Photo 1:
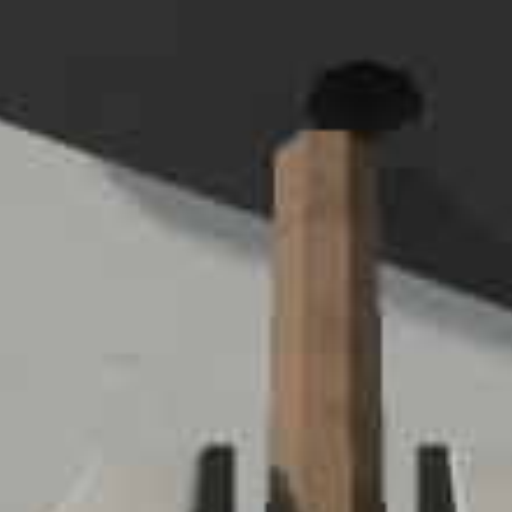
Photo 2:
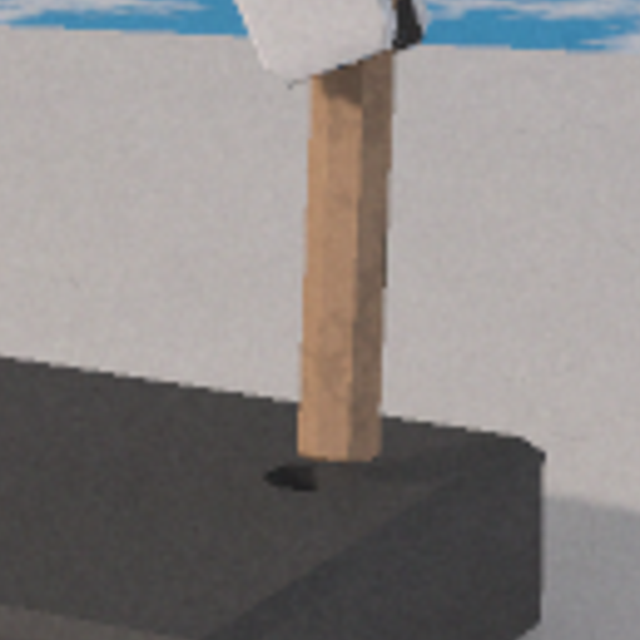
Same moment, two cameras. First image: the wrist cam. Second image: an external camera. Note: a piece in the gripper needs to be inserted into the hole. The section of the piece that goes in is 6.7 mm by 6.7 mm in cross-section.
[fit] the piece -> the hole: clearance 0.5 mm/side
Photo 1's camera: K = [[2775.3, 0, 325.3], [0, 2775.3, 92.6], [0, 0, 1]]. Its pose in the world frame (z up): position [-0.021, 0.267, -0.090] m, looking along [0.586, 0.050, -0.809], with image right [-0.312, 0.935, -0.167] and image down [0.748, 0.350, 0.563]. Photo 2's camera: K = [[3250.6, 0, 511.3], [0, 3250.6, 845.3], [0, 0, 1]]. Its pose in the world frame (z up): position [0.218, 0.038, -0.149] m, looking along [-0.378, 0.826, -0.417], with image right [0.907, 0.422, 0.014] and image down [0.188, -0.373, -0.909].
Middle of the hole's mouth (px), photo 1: (367, 110)
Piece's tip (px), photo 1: (325, 166)
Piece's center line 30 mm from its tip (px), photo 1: (325, 483)
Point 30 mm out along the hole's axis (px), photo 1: (286, 405)
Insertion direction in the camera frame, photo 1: [0.17, -0.56, 0.81]
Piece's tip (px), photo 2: (338, 457)
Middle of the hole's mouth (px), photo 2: (309, 477)
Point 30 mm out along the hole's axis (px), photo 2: (305, 136)
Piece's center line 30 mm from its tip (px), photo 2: (351, 104)
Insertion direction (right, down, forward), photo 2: [-0.01, 0.91, 0.42]
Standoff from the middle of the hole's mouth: 2.7 mm
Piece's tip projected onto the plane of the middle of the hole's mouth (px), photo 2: (338, 486)
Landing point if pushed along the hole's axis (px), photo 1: (332, 142)

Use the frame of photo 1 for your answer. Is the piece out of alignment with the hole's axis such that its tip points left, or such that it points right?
Left

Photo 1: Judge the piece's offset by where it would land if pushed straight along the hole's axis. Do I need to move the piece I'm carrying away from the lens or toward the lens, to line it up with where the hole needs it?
I need to move it toward the lens.

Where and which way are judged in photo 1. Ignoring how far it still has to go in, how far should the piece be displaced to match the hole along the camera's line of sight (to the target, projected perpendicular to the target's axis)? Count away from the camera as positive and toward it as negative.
-3.4 mm

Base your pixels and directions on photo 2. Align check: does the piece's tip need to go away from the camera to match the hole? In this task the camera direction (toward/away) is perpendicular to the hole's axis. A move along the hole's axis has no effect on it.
Yes
